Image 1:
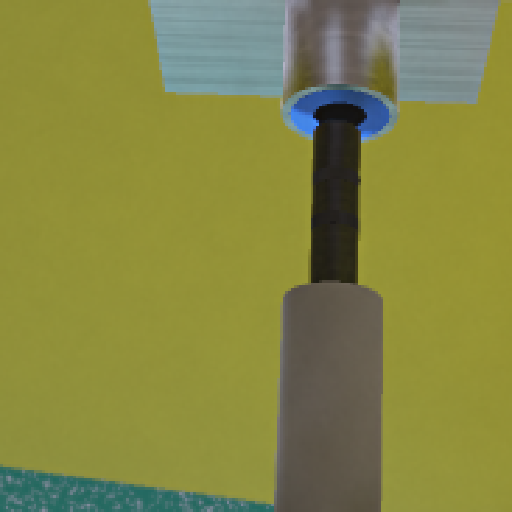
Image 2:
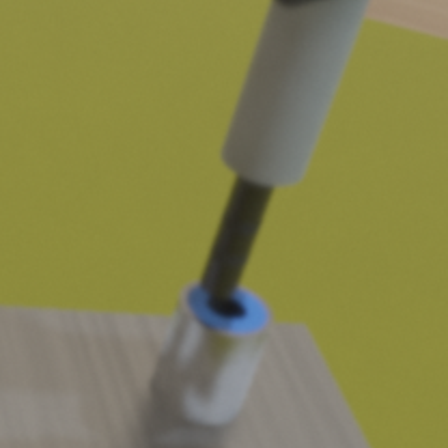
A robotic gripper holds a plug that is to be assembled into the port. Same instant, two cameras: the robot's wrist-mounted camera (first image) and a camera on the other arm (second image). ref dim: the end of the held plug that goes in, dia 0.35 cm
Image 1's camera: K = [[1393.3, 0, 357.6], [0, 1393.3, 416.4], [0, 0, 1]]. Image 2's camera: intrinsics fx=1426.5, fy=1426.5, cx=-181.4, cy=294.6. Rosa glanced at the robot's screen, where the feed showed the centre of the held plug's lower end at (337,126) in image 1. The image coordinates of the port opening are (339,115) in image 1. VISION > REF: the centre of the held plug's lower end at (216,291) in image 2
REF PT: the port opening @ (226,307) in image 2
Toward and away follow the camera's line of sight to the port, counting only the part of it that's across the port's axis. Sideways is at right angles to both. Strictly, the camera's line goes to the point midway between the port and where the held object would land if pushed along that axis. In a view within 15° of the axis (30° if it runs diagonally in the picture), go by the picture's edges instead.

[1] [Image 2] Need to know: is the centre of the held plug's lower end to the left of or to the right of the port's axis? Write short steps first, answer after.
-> Tip at (216,291), port at (226,307)
Gap along the axis ≈ 1.9 mm
Pushed straight in, it lands at (210,307)
Its miss has a component of 15.2 px to the left
Scale that way ≈ 11.09 px/mm
Offset = 15.2 / 11.09 = 1.4 mm
Answer: left

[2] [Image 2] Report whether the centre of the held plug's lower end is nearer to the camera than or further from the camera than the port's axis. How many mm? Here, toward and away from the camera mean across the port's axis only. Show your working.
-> Image 2: tip at (216,291), port at (226,307)
Image 1: tip at (337,126), port at (339,115)
Let g be the gap along the axis, d the offset away from image 2's camera, and s the offset to the right in image 2
s ≈ -1.4 mm
In image 2 it looks 1.1 mm out along the axis: 0.84 g + 0.55 d = 1.1
In image 1 it looks -0.2 mm across the axis (right is positive): 0.88 d - 0.47 s = -0.2
Solving: g = 1.9 mm, d = -1.0 mm
Answer: nearer, 1.0 mm

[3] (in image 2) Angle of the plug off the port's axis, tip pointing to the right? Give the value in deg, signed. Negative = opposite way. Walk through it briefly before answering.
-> Tip at (216,291)
20 mm back along its center line: (283,102)
If it were straight, that would be at (283,102)
The difference has a component of 0.2 px to the left
At about 12.32 px/mm, that's 0.2 / 12.32 = 0.0 mm
Its tail end leans asin(0.0 / 20) = 0° that way
Answer: 0

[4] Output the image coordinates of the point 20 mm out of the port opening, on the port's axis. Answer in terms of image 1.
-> (334,364)

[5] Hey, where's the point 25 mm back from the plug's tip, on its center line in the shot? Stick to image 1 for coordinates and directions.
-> (329,450)

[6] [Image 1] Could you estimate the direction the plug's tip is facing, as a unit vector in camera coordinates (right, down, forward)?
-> [0.02, -0.95, 0.31]

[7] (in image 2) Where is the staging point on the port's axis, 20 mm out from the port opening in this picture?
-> (294,122)

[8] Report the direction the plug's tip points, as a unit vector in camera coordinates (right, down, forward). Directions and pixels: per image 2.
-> [-0.12, 0.79, 0.60]

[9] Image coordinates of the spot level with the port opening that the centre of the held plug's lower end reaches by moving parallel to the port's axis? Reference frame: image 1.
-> (337,103)
